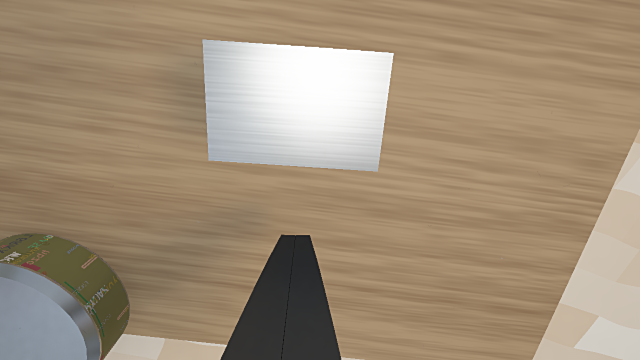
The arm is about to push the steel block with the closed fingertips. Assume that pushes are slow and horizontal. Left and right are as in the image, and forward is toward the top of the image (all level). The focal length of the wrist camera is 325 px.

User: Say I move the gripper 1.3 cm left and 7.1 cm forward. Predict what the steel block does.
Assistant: It slides, and turns clockwise by about 45° (seen from above).
